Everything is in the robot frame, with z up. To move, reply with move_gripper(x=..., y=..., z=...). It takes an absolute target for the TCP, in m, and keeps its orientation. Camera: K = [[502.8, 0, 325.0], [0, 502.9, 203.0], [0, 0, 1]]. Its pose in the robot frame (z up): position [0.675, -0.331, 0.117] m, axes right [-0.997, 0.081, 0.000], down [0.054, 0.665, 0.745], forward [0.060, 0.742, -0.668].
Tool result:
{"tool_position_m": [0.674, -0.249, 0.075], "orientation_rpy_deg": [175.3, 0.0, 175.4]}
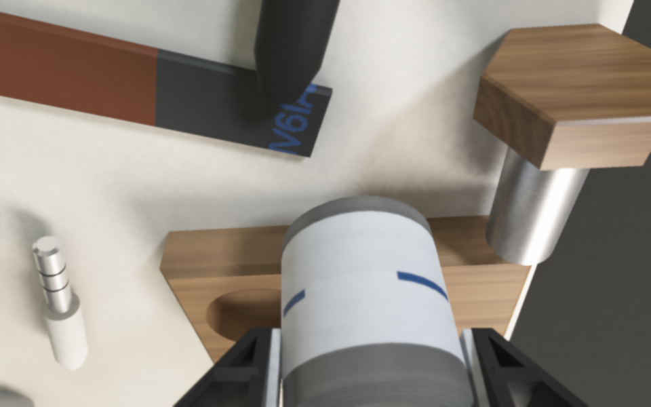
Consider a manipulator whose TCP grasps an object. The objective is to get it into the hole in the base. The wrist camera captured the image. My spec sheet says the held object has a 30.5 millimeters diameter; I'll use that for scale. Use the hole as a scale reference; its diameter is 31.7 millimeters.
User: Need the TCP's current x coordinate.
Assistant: 0.674 m
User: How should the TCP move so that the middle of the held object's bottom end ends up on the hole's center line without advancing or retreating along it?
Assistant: move_gripper(x=0.699, y=-0.212, z=0.075)
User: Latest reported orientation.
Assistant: [175.3, 0.0, 175.4]
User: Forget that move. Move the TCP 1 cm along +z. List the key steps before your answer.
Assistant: Now at [0.674, -0.249, 0.075]
Move by [0.000, 0.000, 0.010]
x: 0.674 + 0.000 = 0.674
y: -0.249 + 0.000 = -0.249
z: 0.075 + 0.010 = 0.085
So: move_gripper(x=0.674, y=-0.249, z=0.085)
